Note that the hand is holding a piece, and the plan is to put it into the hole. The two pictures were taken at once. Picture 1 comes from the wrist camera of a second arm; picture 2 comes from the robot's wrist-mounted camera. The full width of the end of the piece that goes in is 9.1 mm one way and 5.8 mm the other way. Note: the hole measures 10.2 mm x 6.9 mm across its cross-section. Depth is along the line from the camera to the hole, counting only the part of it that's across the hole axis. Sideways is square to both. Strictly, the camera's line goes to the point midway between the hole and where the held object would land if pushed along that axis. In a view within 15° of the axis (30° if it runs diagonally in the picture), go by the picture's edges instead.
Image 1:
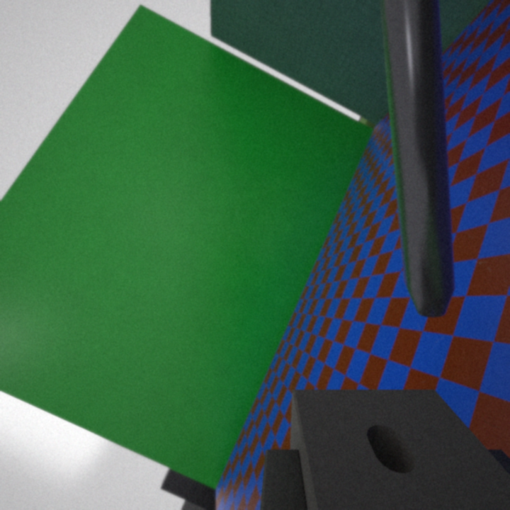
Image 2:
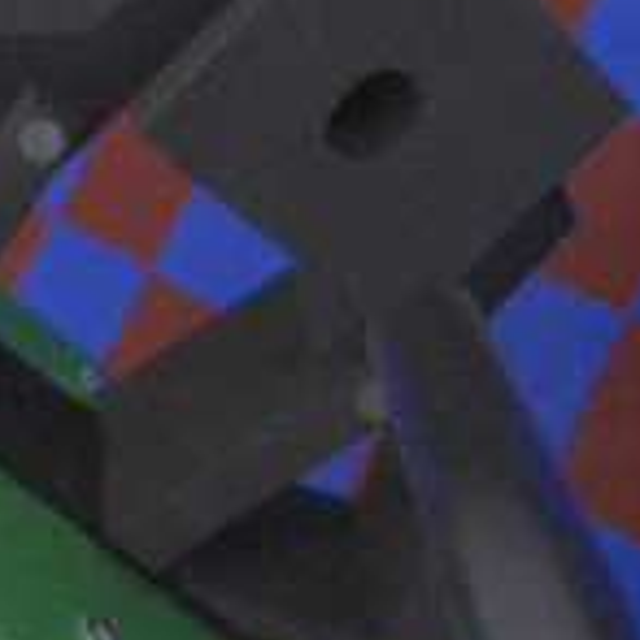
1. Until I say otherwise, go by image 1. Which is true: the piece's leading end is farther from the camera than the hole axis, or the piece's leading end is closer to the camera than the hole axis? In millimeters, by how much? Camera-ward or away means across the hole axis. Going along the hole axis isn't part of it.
closer, 4 mm
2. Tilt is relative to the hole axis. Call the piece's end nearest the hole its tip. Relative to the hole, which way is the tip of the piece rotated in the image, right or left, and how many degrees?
Right, 10 degrees
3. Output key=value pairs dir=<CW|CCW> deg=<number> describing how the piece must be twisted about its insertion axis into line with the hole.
dir=CCW deg=20
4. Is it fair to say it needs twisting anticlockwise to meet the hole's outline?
Yes
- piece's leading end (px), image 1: x=429, y=309
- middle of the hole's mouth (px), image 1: x=389, y=446
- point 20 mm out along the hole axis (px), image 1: x=402, y=350
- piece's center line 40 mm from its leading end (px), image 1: x=407, y=4
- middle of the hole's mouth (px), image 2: x=374, y=115
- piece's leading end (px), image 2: x=415, y=308
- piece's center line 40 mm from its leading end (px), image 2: x=513, y=552
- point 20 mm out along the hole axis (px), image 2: x=424, y=208
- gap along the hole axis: 30 mm
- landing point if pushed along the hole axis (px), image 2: x=342, y=154
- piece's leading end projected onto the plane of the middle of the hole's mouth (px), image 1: x=405, y=472
